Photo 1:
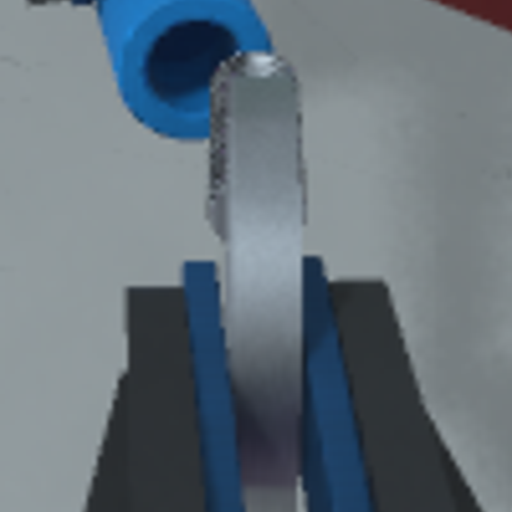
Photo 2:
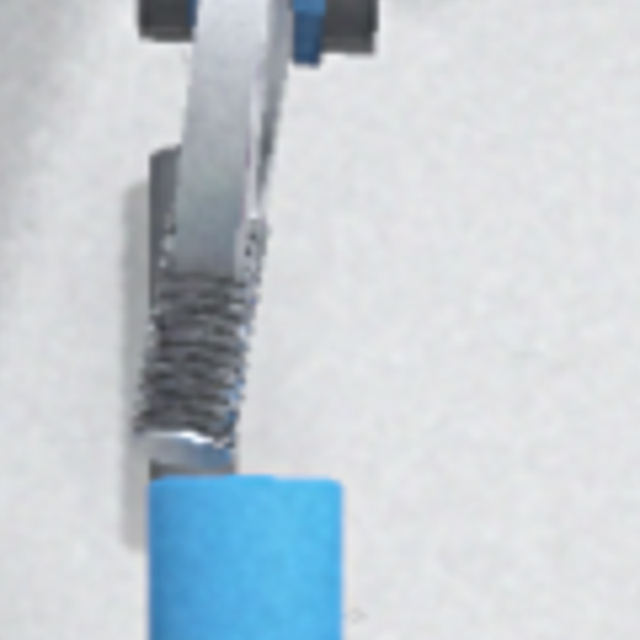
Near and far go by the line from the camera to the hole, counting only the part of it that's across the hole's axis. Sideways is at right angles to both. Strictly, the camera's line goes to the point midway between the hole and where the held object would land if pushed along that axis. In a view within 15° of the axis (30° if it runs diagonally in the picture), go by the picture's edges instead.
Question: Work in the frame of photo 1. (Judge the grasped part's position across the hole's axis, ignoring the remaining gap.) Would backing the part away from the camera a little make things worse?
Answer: Yes

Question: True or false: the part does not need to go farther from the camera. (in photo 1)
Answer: True

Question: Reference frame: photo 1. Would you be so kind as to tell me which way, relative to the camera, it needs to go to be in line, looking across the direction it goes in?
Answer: Toward the camera

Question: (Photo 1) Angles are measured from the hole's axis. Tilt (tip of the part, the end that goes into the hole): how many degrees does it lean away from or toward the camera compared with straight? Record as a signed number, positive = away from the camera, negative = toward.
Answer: -8°

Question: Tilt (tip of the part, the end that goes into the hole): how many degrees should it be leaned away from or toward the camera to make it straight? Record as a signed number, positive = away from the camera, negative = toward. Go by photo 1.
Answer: 8°

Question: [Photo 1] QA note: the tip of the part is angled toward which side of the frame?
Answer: Right

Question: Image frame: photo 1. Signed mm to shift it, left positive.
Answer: 4.0 mm

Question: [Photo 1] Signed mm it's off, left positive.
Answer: -4.0 mm

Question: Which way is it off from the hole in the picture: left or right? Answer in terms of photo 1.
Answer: Right
